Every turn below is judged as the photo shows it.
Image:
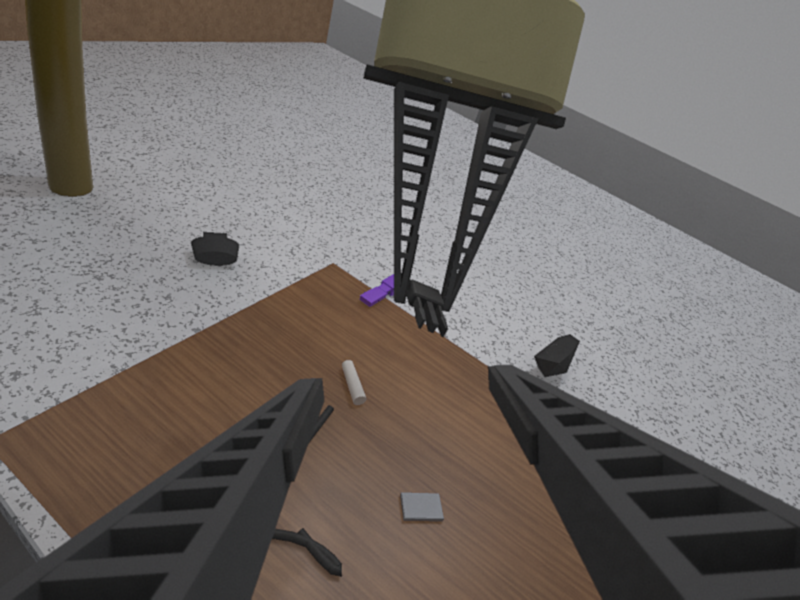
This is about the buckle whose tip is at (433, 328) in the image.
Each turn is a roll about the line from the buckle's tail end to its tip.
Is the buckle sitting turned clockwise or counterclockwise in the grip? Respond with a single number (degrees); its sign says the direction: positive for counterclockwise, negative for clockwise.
-12
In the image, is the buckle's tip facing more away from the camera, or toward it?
toward
